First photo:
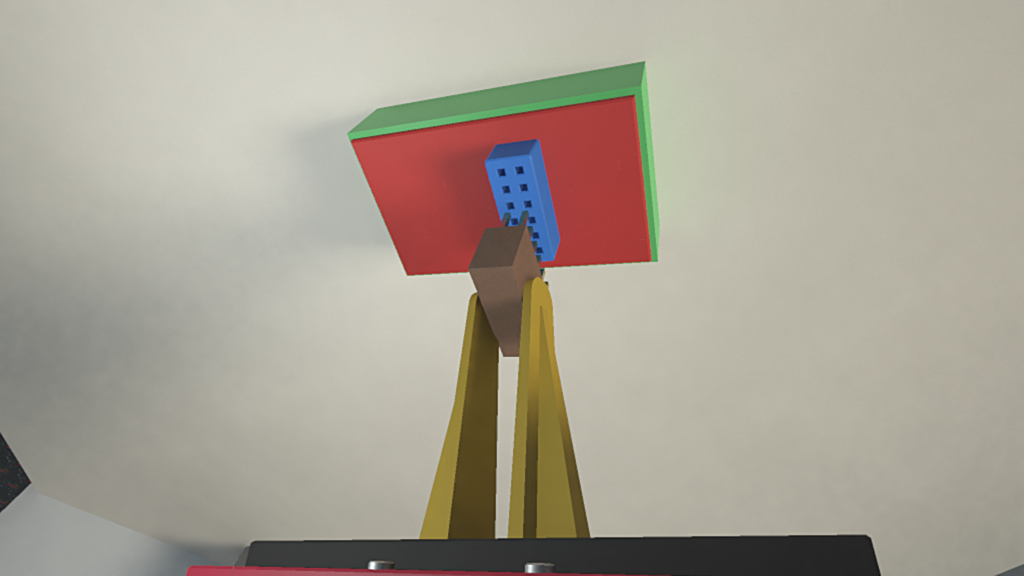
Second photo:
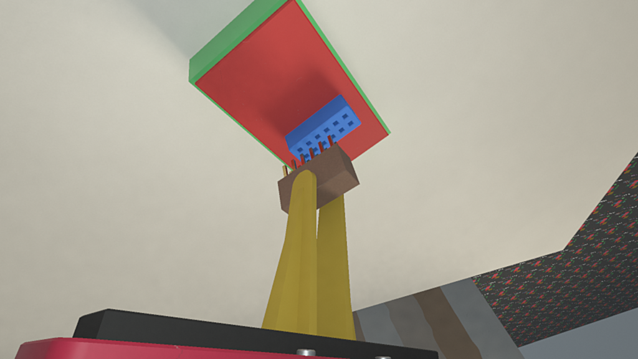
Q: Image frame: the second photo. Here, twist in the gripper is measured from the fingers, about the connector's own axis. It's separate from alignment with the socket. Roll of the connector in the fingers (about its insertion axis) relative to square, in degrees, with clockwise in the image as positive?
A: 12°
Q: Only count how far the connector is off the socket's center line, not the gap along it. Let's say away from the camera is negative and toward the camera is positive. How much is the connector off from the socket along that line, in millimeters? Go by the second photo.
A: -3.4 mm
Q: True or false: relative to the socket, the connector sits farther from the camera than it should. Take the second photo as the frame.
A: True
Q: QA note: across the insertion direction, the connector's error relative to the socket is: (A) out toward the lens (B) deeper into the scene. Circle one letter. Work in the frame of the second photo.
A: B
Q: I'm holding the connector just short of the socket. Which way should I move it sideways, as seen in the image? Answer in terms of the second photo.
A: Right.
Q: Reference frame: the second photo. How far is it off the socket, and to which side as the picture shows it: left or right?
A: 9.8 mm to the left
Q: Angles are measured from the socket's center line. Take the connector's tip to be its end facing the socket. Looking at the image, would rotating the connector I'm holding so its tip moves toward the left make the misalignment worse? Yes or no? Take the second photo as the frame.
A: No
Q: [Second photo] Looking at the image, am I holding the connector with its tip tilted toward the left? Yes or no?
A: No
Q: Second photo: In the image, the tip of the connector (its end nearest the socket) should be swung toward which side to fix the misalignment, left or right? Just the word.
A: left
